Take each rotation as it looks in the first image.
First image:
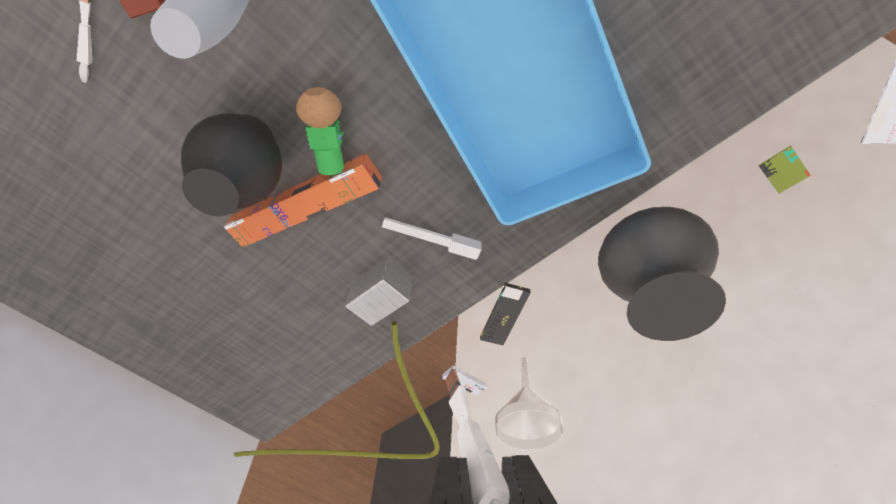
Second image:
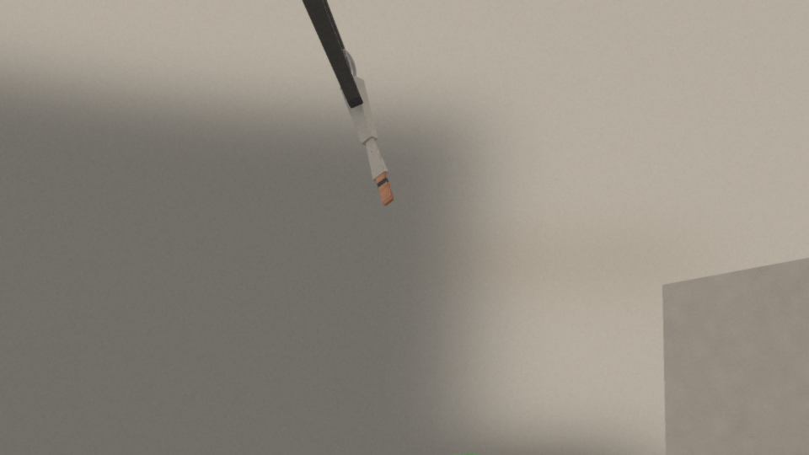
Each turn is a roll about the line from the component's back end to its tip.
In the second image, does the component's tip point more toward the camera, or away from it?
toward
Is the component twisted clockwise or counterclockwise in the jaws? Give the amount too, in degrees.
30° clockwise
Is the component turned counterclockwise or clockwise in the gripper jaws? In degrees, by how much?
30° clockwise
